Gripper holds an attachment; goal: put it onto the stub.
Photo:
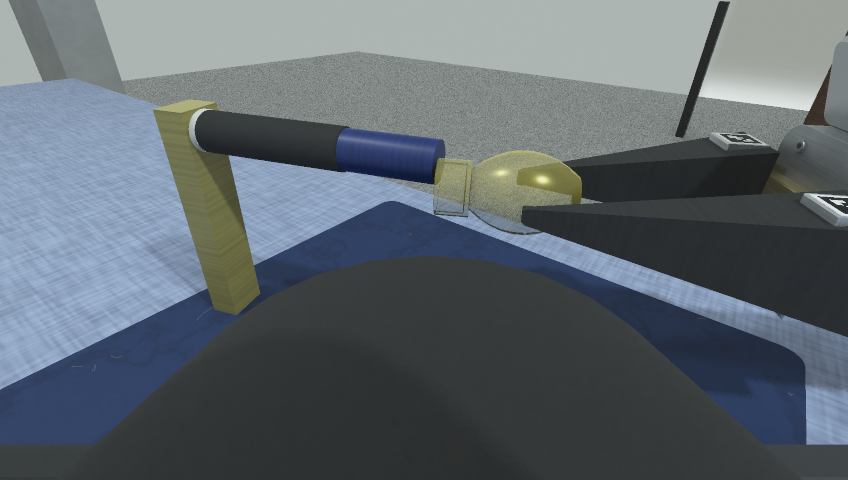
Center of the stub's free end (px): (439, 162)
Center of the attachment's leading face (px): (436, 186)
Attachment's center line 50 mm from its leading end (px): (557, 195)
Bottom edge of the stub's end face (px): (435, 185)
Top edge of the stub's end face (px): (442, 139)
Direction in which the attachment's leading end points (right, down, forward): [-0.99, -0.09, 0.11]
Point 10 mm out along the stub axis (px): (461, 165)
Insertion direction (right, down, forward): [-0.95, -0.18, 0.25]
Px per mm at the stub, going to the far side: 0.6
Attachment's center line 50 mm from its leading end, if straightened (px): (557, 205)
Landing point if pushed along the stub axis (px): (431, 185)

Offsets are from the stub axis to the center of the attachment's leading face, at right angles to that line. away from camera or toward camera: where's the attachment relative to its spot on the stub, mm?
toward camera, 6.2 mm

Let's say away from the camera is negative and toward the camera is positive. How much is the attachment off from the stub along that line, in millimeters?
+6.2 mm

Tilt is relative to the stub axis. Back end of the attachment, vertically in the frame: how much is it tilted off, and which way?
4°, up

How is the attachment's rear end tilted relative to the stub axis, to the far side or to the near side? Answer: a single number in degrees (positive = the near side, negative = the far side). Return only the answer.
-9
